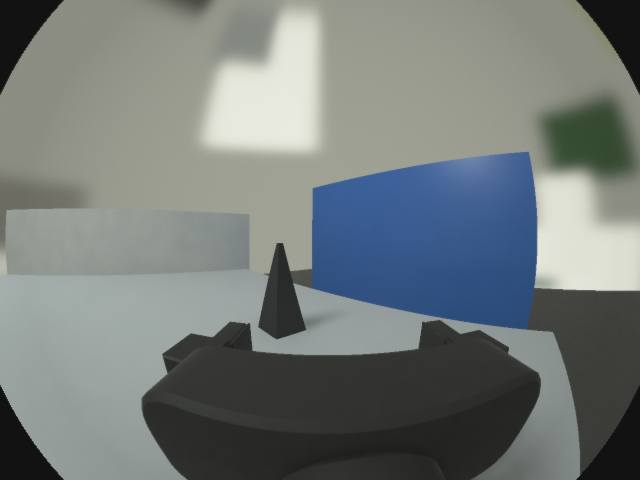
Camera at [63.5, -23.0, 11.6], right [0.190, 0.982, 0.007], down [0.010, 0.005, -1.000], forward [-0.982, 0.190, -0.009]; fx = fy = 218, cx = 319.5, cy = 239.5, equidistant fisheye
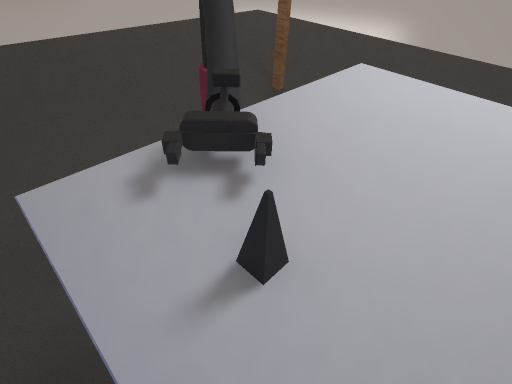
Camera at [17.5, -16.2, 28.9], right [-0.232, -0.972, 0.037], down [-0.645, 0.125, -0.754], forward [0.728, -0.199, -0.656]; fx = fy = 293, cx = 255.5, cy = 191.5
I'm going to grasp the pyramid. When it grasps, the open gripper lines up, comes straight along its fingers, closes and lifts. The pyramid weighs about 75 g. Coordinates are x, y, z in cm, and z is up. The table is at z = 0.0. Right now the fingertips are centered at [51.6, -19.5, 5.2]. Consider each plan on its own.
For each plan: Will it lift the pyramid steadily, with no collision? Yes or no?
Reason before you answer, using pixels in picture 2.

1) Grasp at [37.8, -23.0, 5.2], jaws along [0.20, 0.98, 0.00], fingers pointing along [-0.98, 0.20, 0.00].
Open fingertips: [214, 228] and [315, 228]
Their height above the table: 5.2 cm
Way in: clear.
The fingers overlap it by 1.5 cm from their tips.
They meet a corner or a slope.
That's too steep for friction to hold.
Answer: No

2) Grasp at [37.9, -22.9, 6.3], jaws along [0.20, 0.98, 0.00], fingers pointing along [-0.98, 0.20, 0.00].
Open fingertips: [212, 220] and [315, 220]
Their height above the table: 6.3 cm
Way in: clear.
The fingers overlap it by 1.1 cm from their tips.
They meet a corner or a slope.
That's too steep for friction to hold.
Answer: No

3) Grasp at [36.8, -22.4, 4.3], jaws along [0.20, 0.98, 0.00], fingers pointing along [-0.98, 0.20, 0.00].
Open fingertips: [211, 241] and [312, 241]
Their height above the table: 4.3 cm
Way in: clear.
The fingers overlap it by 2.7 cm from their tips.
Width at the pads: 4.6 cm
Once gripped, the pads press on it about 15° from head-on.
Weight: about 75 g
Center of mass: [263, 244]
The pads can hold that.
Answer: Yes

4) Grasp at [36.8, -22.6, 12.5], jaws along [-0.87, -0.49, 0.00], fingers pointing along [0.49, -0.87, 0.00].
Open fingertips: [230, 155] and [316, 215]
Their height above the table: 12.5 cm
Way in: clear.
Between the pads: nothing. They close 1.0 cm to the side of it.
Answer: No

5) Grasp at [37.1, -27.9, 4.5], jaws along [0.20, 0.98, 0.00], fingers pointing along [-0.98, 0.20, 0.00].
Open fingertips: [260, 229] and [356, 229]
Their height above the table: 4.5 cm
Way in: a finger hits the pyramid at [259, 230].
Answer: No
